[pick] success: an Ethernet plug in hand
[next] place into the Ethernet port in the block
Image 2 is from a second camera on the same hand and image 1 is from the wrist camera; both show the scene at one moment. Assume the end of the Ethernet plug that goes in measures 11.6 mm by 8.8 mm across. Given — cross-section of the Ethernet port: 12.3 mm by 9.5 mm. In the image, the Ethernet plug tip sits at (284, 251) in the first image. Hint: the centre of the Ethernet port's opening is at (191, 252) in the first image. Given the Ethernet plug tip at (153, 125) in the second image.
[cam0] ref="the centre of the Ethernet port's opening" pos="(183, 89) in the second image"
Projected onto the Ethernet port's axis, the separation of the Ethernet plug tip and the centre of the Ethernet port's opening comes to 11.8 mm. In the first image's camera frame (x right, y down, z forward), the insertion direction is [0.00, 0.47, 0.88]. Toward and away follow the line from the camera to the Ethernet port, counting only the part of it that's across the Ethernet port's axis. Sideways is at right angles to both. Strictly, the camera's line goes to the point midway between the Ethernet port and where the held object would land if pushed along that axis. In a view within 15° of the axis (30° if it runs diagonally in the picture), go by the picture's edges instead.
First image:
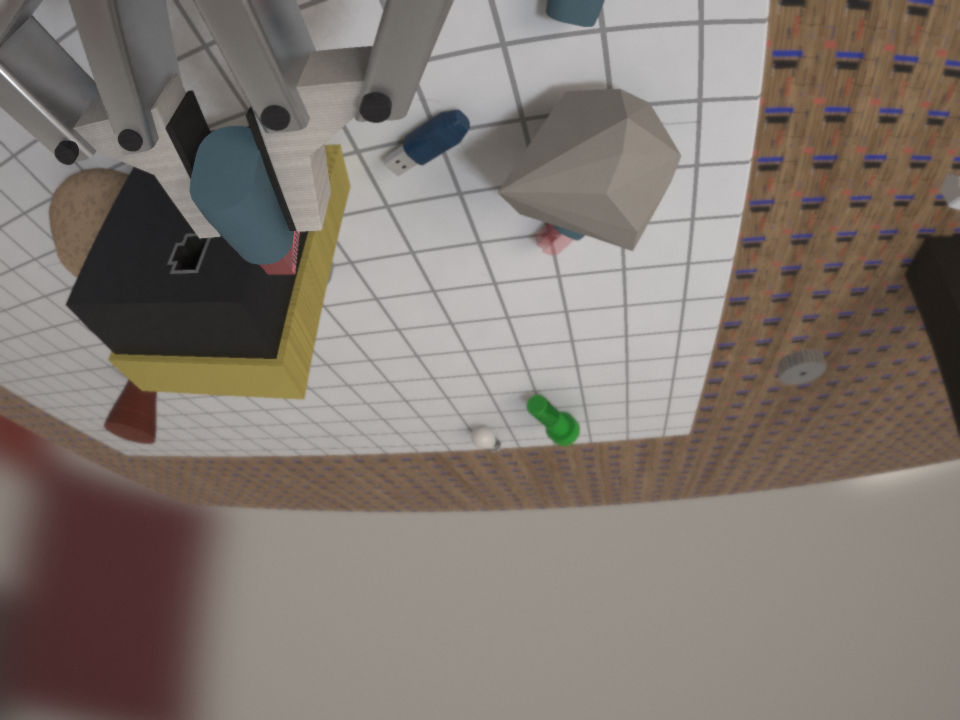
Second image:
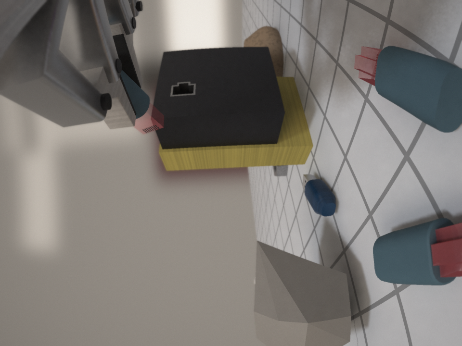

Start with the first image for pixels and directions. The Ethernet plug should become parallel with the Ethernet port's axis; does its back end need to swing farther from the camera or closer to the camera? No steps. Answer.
Farther
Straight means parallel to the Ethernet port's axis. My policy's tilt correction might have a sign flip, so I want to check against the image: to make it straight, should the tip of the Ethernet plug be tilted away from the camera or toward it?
The tip should be tilted toward the camera.
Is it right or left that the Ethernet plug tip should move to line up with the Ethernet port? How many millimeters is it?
Left, 21 mm
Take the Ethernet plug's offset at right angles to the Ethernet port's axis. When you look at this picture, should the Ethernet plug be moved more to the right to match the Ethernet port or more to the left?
left
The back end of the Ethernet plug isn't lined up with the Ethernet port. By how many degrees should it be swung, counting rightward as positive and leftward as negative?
+7°
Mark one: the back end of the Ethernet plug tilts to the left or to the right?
left
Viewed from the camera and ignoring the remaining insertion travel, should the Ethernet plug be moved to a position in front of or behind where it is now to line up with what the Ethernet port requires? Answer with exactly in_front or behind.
behind
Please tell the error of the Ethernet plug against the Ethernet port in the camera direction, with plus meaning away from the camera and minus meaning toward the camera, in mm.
-30 mm
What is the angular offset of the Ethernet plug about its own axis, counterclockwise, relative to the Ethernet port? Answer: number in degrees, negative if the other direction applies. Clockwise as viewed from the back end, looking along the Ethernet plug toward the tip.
2
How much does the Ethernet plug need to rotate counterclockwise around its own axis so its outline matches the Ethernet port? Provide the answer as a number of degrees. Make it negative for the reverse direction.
-2
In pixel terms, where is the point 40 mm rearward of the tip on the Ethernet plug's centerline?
(229, 174)
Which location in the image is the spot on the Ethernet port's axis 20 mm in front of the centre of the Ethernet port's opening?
(162, 204)
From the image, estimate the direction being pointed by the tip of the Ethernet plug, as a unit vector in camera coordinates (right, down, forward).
[-0.10, 0.14, 0.99]
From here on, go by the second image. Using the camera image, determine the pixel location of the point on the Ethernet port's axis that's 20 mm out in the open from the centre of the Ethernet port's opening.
(178, 63)
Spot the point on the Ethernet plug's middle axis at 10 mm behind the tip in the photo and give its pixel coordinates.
(141, 114)
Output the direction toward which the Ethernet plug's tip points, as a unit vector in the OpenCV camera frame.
[0.33, 0.33, 0.88]
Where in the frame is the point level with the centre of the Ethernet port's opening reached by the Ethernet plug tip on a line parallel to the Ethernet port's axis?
(159, 139)
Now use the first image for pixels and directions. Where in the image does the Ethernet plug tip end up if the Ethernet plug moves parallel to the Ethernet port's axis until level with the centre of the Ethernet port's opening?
(297, 280)
